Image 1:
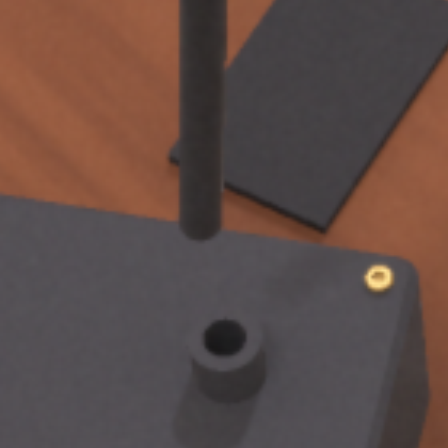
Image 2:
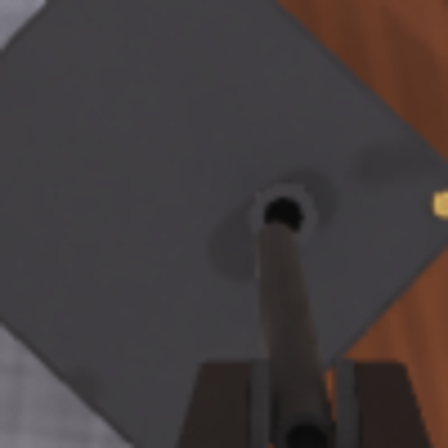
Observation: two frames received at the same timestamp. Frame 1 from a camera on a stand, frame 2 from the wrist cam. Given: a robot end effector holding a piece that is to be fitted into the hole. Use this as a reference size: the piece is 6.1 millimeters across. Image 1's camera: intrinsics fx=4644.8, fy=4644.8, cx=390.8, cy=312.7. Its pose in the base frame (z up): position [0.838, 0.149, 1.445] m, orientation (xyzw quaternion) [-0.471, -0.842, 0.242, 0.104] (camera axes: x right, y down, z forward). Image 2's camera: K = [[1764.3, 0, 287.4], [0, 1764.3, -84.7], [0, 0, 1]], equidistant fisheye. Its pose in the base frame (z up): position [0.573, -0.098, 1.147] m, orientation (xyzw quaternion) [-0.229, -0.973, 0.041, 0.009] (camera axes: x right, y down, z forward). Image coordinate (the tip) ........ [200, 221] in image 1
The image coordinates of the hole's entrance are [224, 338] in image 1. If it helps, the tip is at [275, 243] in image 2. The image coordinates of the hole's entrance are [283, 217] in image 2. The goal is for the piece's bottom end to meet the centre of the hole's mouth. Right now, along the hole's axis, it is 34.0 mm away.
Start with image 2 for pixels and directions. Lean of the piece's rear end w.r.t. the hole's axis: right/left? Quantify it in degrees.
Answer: right, 2 degrees
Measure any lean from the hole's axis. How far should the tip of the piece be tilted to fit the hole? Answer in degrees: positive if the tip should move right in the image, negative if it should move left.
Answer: +2°
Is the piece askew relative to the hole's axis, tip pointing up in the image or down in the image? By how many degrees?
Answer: up, 7 degrees
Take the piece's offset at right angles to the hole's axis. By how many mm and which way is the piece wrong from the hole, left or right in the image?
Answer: 1.0 mm left
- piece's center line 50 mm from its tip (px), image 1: [203, 44]
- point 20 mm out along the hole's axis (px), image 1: [212, 266]
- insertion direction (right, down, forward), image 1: [0.05, 0.51, 0.86]
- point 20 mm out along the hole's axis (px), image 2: [282, 228]
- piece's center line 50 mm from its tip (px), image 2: [290, 342]
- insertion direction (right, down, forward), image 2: [0.00, 0.08, 1.00]
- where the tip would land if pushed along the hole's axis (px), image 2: [277, 221]
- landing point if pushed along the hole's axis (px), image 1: [221, 345]
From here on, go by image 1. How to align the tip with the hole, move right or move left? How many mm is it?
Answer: right, 0.6 mm
